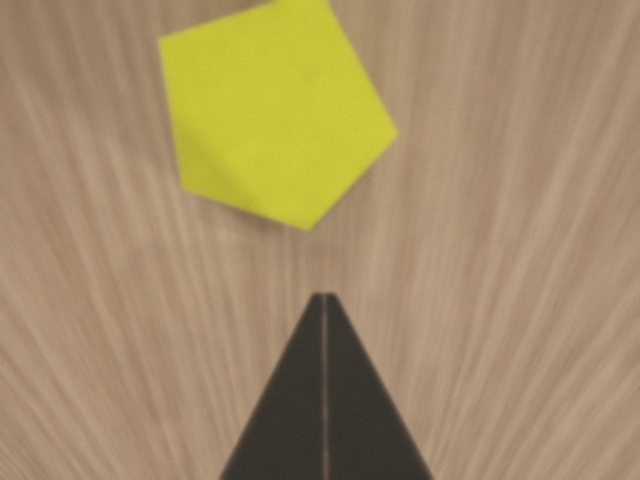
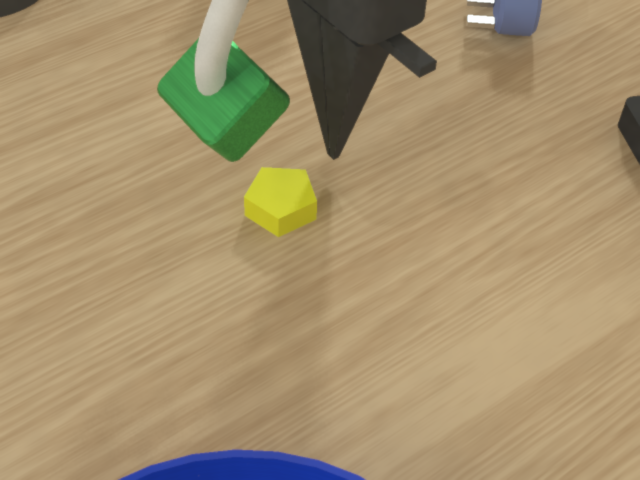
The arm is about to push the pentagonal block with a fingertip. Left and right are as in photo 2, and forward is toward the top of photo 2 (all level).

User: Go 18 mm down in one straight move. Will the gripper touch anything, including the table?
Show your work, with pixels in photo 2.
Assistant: Path of the gripper's tip: (333, 156) to (332, 179)
Height above the table: 10 mm to -8 mm
After 10 mm, a finger hits the table at (332, 173).
Answer: Yes.
